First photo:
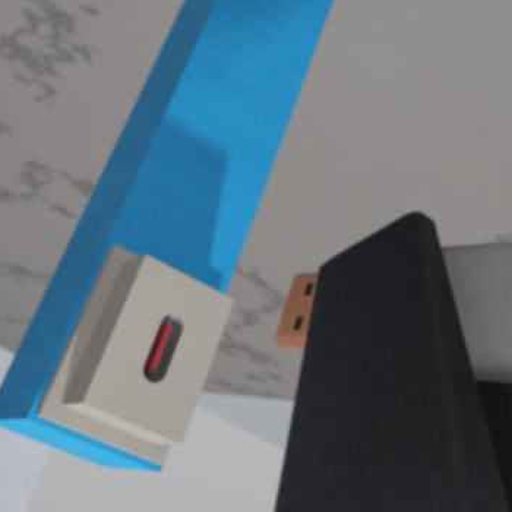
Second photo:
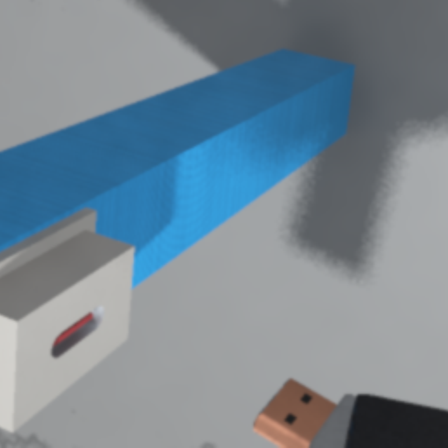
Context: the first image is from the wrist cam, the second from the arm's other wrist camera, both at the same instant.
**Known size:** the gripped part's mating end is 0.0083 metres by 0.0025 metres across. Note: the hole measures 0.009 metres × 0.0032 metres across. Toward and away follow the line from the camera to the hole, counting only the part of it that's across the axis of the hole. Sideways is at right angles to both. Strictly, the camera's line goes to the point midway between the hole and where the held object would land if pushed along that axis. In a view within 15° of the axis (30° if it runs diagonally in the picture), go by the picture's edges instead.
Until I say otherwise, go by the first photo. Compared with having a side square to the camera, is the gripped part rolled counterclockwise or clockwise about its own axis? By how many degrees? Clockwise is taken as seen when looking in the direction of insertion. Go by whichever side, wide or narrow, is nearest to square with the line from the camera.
clockwise, 22.2°
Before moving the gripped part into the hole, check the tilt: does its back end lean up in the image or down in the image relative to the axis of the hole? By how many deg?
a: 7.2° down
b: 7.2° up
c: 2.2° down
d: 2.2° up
a
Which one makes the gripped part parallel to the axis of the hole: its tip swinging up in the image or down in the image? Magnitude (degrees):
down, 7.2°
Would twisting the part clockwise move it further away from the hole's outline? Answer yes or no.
No
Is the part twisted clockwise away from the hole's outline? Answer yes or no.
No
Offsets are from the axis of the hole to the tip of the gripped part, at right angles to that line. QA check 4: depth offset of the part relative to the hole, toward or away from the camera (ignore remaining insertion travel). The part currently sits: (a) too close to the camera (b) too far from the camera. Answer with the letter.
b
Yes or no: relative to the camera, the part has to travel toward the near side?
Yes
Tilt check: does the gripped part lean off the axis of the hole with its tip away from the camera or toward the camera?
toward
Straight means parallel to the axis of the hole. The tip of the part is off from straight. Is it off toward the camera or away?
toward
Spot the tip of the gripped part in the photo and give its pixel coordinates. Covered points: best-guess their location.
(292, 310)
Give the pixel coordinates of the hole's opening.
(163, 347)
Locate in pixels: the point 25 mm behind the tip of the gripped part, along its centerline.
(481, 310)
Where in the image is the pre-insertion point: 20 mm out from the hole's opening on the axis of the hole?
(240, 333)
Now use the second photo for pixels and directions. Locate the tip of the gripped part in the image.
(271, 402)
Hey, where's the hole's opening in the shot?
(78, 331)
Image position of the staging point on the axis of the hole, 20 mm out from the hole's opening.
(221, 385)
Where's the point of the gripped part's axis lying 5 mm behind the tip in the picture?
(308, 424)
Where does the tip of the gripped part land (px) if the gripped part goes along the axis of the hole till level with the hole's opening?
(94, 335)
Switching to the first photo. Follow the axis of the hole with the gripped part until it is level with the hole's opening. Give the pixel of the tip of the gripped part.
(187, 333)
